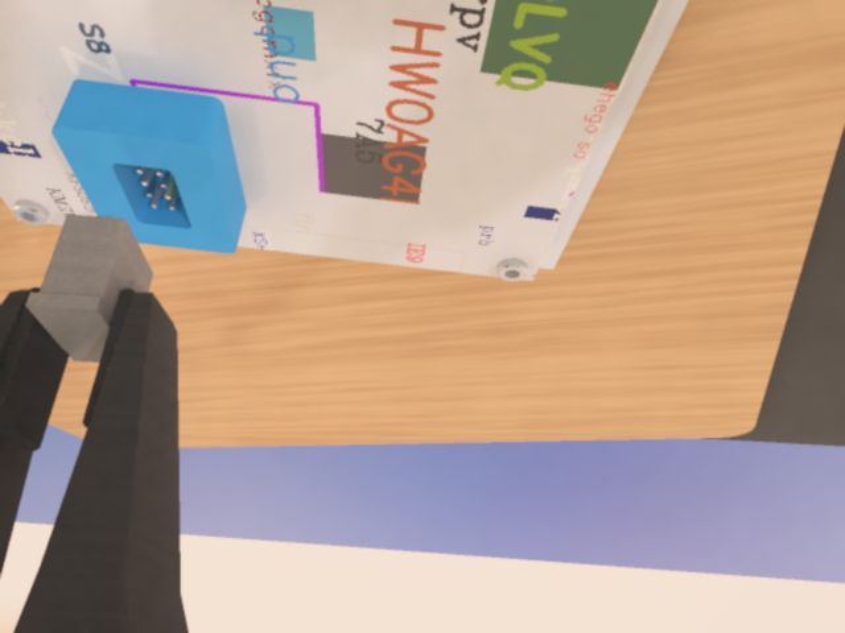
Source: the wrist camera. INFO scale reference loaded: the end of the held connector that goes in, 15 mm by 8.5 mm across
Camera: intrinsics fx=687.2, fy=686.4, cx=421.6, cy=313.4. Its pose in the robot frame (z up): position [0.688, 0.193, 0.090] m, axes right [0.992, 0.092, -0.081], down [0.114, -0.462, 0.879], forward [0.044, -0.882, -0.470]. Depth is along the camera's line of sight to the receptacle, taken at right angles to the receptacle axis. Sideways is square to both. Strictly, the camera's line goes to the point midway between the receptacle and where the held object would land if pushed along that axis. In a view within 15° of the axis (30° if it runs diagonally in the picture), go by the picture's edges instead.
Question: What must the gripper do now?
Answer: Swing the held connector's rear end 3° away from the camera, pivoting on its leading end. Move the held connector 3.4 mm right and 1.1 mm away from the camera. Then guide it straight in.

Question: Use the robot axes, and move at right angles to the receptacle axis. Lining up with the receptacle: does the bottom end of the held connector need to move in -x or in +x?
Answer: +x

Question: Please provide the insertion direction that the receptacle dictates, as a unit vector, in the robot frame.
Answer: [0.00, 0.00, -1.00]

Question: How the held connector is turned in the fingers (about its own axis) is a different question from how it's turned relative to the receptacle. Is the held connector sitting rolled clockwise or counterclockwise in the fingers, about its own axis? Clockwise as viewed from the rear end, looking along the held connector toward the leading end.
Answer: Clockwise

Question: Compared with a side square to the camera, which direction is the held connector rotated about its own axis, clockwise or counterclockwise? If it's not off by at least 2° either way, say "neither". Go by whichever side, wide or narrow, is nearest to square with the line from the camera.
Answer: Counterclockwise

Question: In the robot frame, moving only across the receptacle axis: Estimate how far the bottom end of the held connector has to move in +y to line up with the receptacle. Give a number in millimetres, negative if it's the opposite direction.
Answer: -2.4

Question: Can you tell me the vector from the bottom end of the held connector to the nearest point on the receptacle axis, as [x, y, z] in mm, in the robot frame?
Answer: [2.6, -2.4, 0.0]

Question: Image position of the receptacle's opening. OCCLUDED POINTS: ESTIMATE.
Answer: x=153, y=198

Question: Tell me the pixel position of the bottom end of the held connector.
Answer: x=112, y=245

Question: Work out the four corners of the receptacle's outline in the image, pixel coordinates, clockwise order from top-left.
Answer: x=110, y=162, x=171, y=170, x=192, y=229, x=138, y=222

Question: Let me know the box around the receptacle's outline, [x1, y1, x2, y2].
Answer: [110, 162, 192, 229]

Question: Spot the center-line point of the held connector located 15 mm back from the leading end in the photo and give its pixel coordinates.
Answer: x=85, y=333

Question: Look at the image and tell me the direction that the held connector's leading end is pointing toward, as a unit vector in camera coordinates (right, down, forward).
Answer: [0.03, -0.87, 0.50]

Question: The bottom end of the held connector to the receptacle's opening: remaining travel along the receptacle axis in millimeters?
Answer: 11.2 mm

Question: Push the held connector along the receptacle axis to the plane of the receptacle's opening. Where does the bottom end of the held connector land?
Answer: x=133, y=186

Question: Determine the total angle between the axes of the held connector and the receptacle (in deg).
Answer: 3°
